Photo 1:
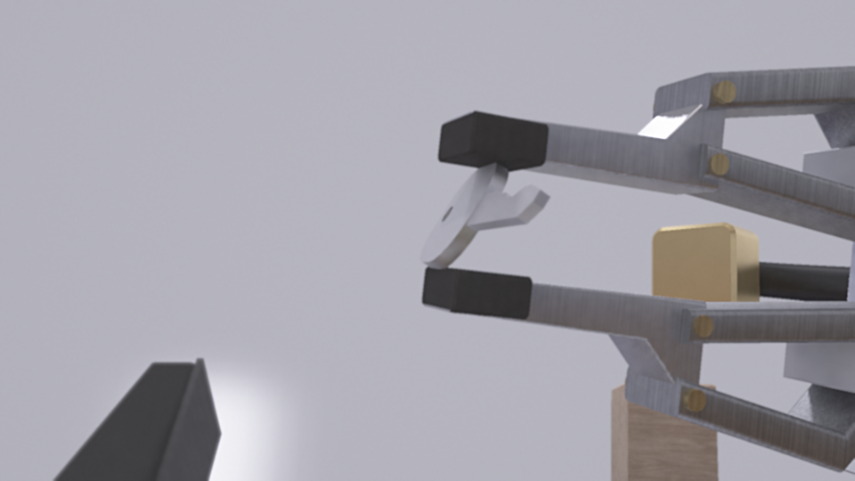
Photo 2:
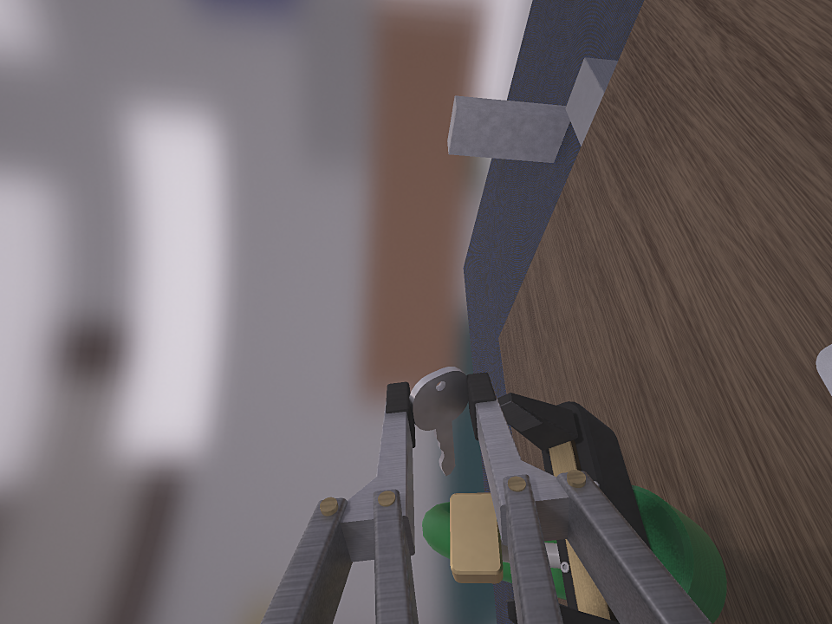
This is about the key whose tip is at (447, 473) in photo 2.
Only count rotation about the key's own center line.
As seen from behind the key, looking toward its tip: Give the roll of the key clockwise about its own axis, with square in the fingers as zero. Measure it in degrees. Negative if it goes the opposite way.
-27

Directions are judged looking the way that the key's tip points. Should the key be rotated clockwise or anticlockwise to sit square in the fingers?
clockwise

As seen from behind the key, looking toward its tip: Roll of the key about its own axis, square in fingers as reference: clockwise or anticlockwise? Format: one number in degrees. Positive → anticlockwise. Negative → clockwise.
27

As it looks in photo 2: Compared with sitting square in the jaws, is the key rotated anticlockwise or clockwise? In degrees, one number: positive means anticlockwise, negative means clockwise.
27
